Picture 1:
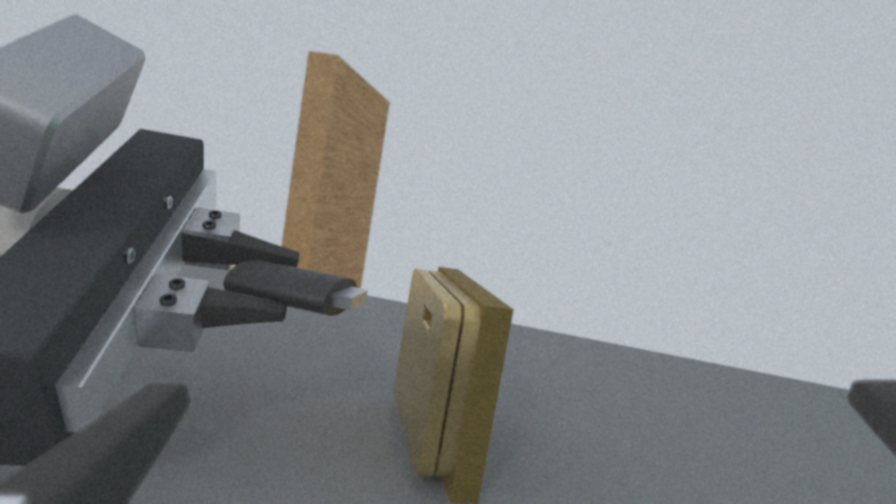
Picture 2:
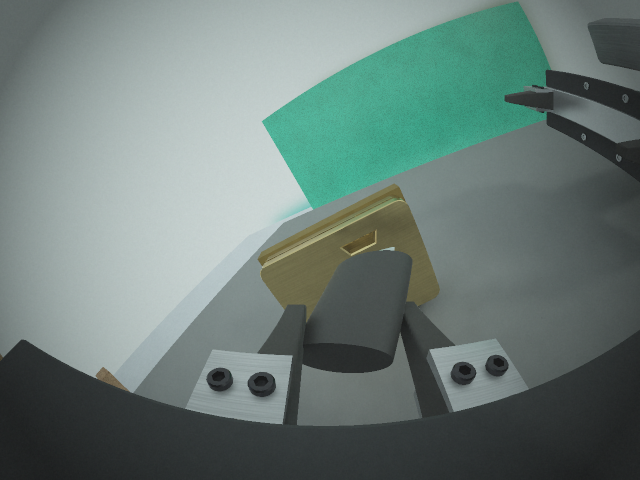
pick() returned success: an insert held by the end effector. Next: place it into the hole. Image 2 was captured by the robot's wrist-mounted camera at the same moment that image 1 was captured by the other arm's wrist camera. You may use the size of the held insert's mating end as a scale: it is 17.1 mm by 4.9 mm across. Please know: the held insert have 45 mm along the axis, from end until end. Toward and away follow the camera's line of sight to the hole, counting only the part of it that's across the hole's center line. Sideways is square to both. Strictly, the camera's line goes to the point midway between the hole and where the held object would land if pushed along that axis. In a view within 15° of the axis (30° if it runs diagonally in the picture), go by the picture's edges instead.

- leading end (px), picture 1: [359, 300]
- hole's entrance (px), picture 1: [426, 317]
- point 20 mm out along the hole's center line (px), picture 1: [374, 311]
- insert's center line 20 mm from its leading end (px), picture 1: [308, 289]
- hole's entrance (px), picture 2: [360, 244]
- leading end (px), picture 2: [375, 256]
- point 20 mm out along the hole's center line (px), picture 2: [366, 263]
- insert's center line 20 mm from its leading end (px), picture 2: [362, 293]
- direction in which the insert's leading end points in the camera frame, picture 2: [0.37, -0.52, 0.77]
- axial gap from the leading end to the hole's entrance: 26.7 mm
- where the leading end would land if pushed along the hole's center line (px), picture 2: [365, 232]
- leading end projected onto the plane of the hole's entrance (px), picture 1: [430, 309]
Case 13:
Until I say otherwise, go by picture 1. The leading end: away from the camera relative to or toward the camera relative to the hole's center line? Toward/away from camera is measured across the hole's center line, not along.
toward
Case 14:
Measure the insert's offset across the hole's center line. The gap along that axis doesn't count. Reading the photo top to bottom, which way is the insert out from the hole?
Toward the top
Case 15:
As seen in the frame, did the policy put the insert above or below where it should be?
Above
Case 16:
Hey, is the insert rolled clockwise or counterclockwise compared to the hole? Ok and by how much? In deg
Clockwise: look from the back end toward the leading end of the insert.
1 degree clockwise
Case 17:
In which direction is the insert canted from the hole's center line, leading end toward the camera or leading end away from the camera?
toward
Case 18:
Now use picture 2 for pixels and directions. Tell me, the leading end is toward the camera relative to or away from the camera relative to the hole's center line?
toward
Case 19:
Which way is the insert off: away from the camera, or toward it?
toward
